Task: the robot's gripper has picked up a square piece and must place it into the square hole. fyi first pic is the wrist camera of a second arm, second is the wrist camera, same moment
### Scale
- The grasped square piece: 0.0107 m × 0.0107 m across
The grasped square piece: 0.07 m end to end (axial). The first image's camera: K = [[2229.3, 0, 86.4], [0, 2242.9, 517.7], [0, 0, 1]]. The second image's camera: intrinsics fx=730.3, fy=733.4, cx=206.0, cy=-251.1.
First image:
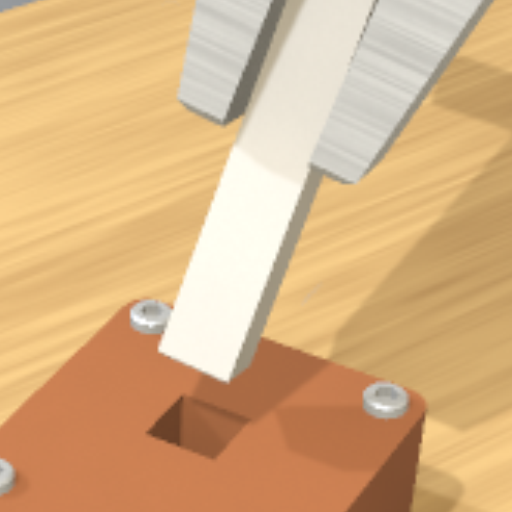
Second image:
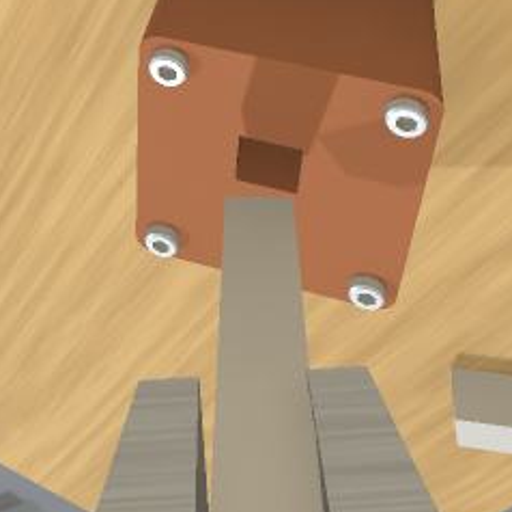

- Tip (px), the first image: (203, 360)
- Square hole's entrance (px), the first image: (198, 426)
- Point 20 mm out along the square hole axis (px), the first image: (206, 308)
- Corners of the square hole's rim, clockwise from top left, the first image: (182, 393), (251, 418), (214, 460), (144, 433)
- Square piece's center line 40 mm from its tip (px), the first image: (307, 86)
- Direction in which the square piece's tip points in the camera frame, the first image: [-0.32, 0.87, 0.38]
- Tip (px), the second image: (259, 228)
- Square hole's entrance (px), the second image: (268, 165)
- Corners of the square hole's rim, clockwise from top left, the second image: (239, 135), (303, 150), (297, 194), (234, 179)
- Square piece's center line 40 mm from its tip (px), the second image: (265, 487)
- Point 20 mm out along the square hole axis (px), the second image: (250, 286)
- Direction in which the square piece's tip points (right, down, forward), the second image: [0.06, -0.02, 1.00]
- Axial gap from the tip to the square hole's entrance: 11.3 mm
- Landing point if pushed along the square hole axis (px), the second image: (268, 164)
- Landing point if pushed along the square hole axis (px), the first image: (198, 425)
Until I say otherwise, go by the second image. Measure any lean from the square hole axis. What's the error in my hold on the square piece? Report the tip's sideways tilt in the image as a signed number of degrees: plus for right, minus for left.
-6°
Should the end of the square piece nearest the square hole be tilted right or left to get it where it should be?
right
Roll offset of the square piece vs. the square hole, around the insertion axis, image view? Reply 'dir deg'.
ccw 7
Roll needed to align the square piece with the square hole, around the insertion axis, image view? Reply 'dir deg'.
cw 7
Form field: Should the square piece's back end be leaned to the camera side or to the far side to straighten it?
The back end should be leaned 23° to the far side.
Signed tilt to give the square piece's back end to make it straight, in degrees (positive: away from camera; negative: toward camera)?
+23°
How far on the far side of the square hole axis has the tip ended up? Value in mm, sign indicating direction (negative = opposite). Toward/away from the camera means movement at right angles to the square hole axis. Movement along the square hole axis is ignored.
-0.1
